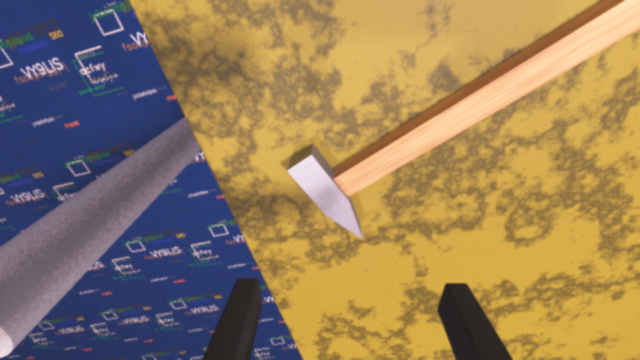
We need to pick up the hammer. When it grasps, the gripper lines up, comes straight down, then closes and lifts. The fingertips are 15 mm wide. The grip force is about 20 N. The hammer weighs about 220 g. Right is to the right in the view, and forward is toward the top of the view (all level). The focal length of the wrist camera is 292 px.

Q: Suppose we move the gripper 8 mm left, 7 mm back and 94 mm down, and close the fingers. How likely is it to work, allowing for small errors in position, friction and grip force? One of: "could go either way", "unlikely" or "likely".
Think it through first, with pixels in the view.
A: Open fingertips: (277, 180) and (375, 182)
Their height above the table: 27 mm
Way in: clear.
Between the pads: nothing. They close 7 mm short of it.
Answer: unlikely

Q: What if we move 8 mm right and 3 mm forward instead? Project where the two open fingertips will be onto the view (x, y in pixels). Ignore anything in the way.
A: (283, 285) and (466, 290)

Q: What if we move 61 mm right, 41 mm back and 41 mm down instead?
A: (395, 283) and (512, 286)

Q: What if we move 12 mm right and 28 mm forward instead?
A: (289, 230) and (498, 235)

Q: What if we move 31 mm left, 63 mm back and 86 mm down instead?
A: (249, 252) and (337, 254)

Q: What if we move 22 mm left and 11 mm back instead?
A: (205, 312) and (375, 317)

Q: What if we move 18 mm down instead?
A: (269, 257) and (425, 260)

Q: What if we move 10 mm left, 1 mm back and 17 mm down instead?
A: (245, 259) and (401, 263)
